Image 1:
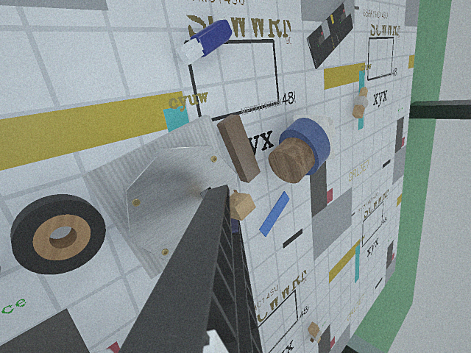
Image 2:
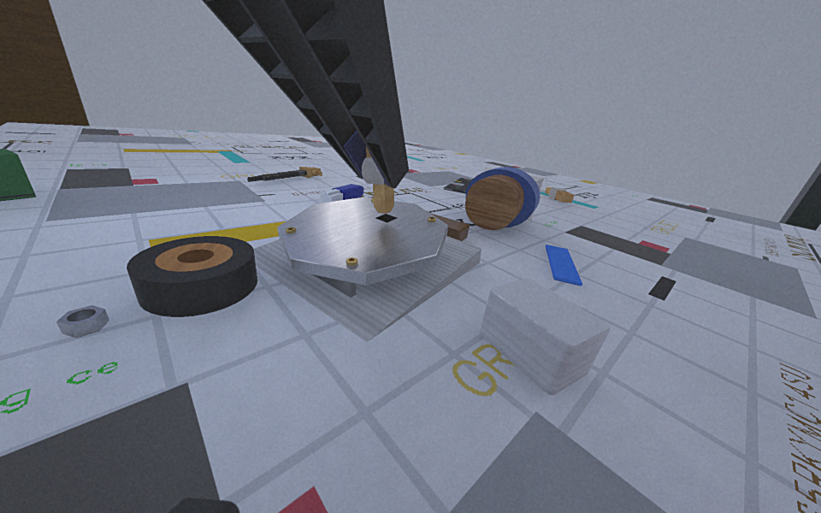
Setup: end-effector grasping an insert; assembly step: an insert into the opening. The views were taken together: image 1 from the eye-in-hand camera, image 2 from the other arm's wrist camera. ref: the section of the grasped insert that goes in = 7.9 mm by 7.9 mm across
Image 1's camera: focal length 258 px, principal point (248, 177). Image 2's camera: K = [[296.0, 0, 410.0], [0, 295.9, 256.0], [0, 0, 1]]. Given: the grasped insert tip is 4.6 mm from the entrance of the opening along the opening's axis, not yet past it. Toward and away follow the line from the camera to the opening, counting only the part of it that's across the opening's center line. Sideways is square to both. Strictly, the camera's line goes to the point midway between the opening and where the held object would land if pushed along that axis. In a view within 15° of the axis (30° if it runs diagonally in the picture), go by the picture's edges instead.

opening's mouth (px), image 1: (207, 194)
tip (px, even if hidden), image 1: (207, 200)
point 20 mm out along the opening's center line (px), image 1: (221, 203)
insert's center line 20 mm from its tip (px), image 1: (223, 203)
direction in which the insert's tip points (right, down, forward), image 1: [-0.65, -0.03, 0.76]
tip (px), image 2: (384, 212)
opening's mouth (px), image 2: (386, 218)
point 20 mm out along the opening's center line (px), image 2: (386, 183)
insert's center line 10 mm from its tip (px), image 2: (383, 193)
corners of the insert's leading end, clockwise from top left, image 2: (378, 212), (383, 211), (390, 212), (384, 213)
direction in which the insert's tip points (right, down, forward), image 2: [0.00, 0.94, 0.33]
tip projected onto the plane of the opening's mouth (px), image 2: (384, 220)
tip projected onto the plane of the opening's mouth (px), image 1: (204, 198)

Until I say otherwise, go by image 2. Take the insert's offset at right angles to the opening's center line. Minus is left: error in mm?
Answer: -1.3 mm

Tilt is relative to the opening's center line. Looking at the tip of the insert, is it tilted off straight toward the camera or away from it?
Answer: Toward

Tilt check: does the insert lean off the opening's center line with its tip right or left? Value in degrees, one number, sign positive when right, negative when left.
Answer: +1.6

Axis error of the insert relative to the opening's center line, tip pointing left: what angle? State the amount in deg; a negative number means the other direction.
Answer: -1.6

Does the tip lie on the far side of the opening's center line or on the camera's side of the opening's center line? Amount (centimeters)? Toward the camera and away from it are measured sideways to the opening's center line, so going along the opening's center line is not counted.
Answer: 0.31 cm to the camera's side
